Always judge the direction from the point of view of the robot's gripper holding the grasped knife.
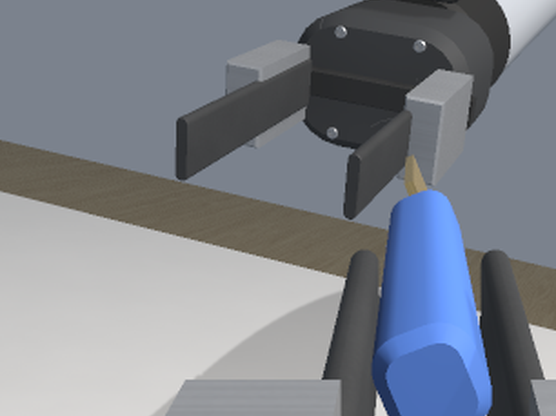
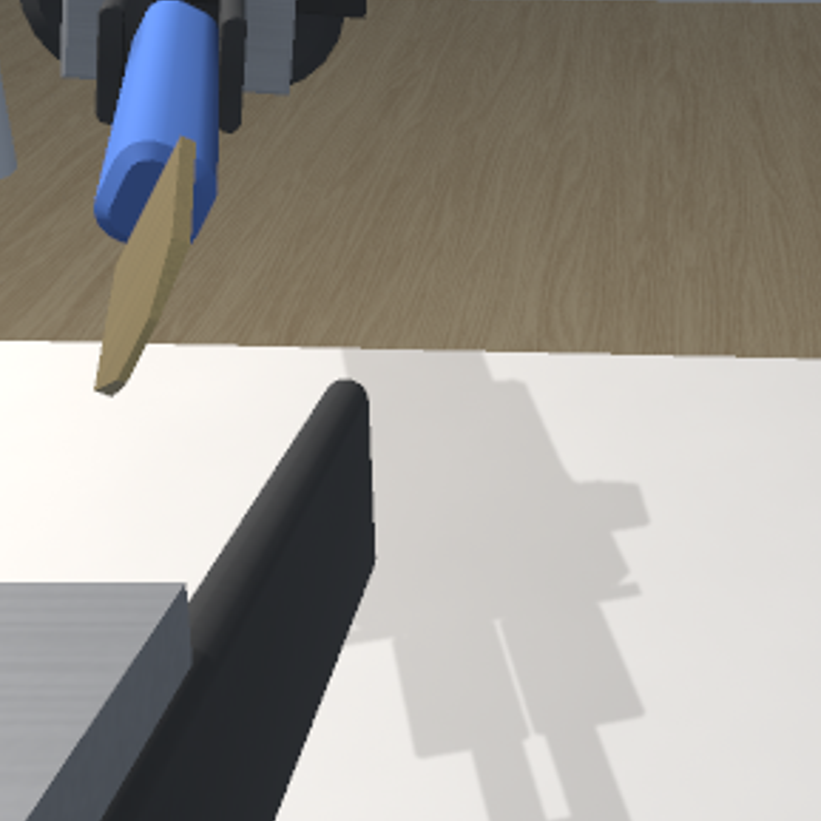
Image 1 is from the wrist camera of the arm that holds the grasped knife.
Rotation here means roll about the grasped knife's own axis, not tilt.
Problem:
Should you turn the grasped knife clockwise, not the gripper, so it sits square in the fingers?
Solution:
yes
